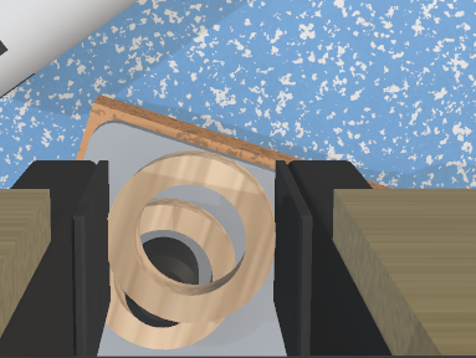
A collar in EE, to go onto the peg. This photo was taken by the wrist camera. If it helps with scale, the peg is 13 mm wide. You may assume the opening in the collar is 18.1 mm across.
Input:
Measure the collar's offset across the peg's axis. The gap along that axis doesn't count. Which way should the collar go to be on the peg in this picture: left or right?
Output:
left
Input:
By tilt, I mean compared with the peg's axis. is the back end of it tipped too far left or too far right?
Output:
left
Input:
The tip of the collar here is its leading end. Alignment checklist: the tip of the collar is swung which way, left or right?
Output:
right
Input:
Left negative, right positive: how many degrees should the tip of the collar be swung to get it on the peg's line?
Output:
-6°
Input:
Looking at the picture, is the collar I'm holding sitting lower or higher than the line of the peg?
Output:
higher
